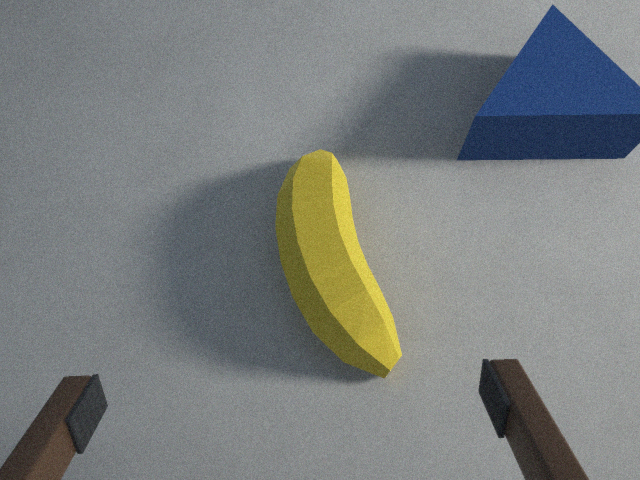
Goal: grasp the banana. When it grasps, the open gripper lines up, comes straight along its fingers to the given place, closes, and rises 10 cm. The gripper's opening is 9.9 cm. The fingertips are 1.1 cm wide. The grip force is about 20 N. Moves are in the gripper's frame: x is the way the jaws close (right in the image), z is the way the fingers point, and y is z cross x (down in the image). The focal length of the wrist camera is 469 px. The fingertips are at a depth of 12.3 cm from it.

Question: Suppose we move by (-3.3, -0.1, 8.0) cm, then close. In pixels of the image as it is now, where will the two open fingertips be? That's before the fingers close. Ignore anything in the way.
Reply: (102, 254) and (339, 244)

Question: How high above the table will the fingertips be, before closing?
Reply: 1.4 cm

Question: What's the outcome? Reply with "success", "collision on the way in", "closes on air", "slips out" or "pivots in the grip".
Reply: collision on the way in

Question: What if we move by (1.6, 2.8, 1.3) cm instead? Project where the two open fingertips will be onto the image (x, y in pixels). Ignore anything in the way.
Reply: (193, 424) and (508, 412)

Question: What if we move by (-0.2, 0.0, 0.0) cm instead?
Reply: (96, 390) and (473, 375)

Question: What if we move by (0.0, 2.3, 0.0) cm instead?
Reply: (122, 451) and (471, 438)
